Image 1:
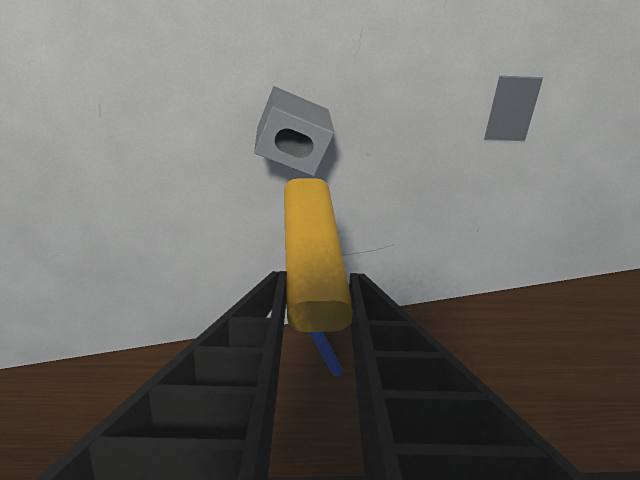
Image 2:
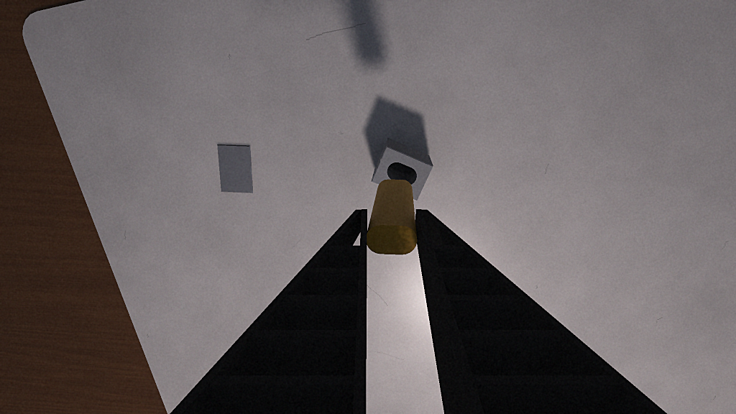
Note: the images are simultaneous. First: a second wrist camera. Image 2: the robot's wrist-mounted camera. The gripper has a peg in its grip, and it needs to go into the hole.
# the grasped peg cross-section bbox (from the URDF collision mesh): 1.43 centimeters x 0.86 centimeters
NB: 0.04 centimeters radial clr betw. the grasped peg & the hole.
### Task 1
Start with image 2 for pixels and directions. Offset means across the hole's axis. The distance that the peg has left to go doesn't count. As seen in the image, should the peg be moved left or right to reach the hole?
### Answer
Right
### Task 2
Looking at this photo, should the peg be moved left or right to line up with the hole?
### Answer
It should be moved right.
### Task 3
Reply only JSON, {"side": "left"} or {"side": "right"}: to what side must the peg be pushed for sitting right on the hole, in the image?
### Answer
{"side": "right"}
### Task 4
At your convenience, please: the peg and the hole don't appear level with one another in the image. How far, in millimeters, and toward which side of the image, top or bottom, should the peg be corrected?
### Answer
Toward the bottom, 1.6 mm
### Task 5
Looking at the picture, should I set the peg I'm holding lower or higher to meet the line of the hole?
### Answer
lower
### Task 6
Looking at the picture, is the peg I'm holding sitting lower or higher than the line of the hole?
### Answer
higher
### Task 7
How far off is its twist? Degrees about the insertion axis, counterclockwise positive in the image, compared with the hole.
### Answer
+22
